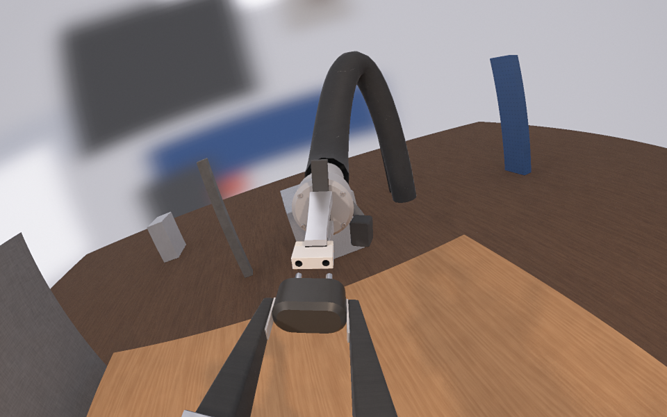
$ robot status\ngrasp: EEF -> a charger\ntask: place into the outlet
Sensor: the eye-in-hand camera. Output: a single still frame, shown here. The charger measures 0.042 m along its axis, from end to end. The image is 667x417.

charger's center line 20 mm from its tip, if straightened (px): [311, 295]
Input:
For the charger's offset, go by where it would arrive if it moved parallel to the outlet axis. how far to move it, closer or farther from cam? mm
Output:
farther, 4.4 mm
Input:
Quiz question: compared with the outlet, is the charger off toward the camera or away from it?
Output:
Toward it
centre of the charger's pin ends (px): [314, 275]
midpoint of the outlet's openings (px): [312, 263]
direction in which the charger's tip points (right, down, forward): [0.00, -0.34, 0.94]
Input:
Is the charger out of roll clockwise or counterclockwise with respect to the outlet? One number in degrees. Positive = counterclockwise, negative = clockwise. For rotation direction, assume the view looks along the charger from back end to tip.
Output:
-2
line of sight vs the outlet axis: 33°
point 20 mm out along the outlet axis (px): [309, 280]
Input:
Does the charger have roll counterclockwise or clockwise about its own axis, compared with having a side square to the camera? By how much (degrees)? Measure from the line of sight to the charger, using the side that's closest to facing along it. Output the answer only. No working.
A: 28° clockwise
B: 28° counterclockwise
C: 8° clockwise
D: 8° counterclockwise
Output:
D
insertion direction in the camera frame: [0.01, -0.36, 0.93]
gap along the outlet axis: 20.0 mm
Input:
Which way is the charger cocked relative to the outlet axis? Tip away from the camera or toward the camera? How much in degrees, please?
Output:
away, 1°
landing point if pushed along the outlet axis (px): [316, 258]
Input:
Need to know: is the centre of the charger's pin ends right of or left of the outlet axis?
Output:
right
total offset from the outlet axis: 5.0 mm
